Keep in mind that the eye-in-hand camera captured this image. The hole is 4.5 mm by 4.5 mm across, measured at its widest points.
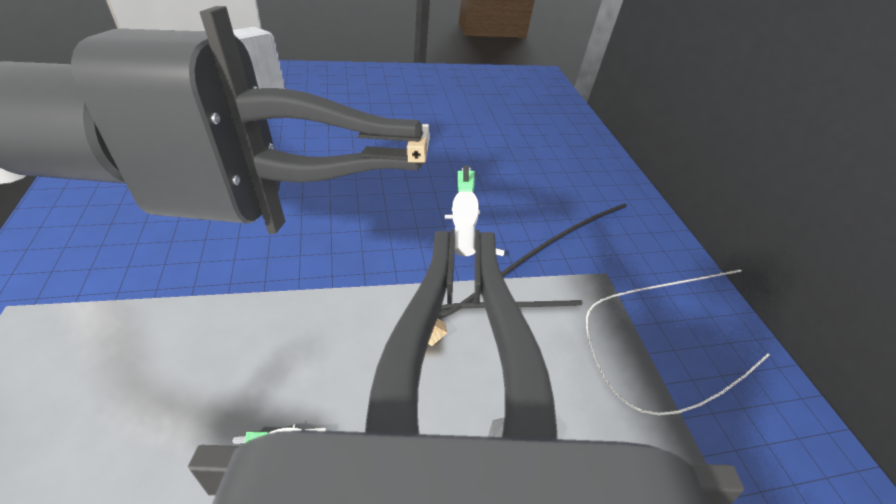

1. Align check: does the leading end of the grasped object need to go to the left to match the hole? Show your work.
Tip at (466, 168), hole at (416, 154)
Gap along the axis ≈ 2.2 mm
Pushed straight in, it lands at (466, 166)
Its miss has a component of 51.1 px to the right
Scale that way ≈ 1.98 px/mm
Offset = 51.1 / 1.98 = 25.8 mm
Final answer: yes
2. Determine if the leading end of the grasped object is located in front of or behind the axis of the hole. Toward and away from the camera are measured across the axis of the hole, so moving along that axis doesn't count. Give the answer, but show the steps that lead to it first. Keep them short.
Tip at (466, 168), hole at (416, 154)
Gap along the axis ≈ 2.2 mm
Pushed straight in, it lands at (466, 166)
Its miss has a component of 5.6 px away from the viewer
Scale that way ≈ 1.8 px/mm
Offset = 5.6 / 1.8 = 3.1 mm
Final answer: behind
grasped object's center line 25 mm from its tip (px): (465, 194)
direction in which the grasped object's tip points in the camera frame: [0.04, -0.62, 0.79]
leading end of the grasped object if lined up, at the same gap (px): (415, 156)
